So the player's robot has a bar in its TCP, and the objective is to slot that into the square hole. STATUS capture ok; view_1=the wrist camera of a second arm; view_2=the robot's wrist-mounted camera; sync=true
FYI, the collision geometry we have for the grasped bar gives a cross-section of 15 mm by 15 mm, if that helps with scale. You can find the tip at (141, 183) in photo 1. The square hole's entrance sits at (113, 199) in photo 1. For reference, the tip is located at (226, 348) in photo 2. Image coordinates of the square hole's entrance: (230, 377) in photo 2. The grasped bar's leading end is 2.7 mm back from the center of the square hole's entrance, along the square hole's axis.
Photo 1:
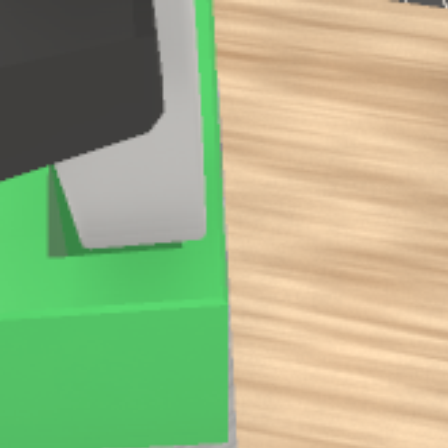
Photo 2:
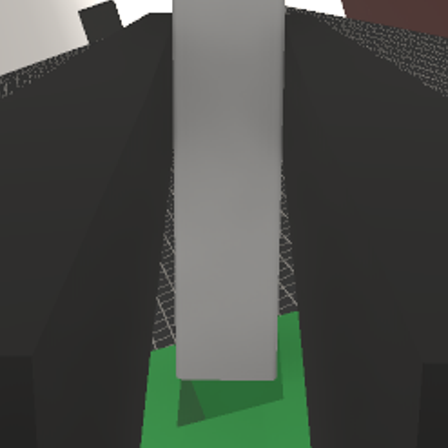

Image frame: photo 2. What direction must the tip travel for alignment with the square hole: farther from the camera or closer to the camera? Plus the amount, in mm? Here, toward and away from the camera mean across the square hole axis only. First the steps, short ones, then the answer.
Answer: Photo 2: tip at (226, 348), square hole at (230, 377)
Photo 1: tip at (141, 183), square hole at (113, 199)
Let g be the gap along the axis, d the offset away from photo 2's camera, and s the offset to the right in photo 2
s ≈ 1.0 mm
In photo 2 it looks 4.1 mm out along the axis: 0.83 g + 0.56 d = 4.1
In photo 1 it looks 3.5 mm across the axis (right is positive): 0.99 d + 0.13 s = 3.5
Solving: g = 2.6 mm, d = 3.4 mm
=> closer, 3.4 mm
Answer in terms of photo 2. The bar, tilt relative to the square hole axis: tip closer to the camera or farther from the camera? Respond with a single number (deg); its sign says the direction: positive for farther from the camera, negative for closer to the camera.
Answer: 5
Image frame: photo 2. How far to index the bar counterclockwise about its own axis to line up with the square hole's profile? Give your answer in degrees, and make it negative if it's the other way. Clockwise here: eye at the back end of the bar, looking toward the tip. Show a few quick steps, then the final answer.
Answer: Across its tip, its midline runs from (178, 347) to (274, 349)
Matched to the square hole, that would run from (178, 347) to (274, 349)
So it's rolled about 0°
=> 0
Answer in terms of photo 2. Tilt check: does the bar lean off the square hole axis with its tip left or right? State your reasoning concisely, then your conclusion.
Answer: Tip at (226, 348)
50 mm back along its center line: (228, 41)
If it were straight, that would be at (118, 55)
The difference has a component of 106.7 px right
At about 7.01 px/mm, that's 106.7 / 7.01 = 15.2 mm
Its back end leans asin(15.2 / 50) = 18° that way, so its tip points left
=> left
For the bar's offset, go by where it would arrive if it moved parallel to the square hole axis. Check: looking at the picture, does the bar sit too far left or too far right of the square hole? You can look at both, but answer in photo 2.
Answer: Too far right
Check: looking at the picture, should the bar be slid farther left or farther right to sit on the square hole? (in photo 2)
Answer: Farther left
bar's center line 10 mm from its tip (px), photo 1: (134, 146)
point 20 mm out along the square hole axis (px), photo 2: (188, 264)
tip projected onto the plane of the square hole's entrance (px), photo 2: (231, 362)
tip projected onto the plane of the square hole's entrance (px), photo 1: (142, 198)
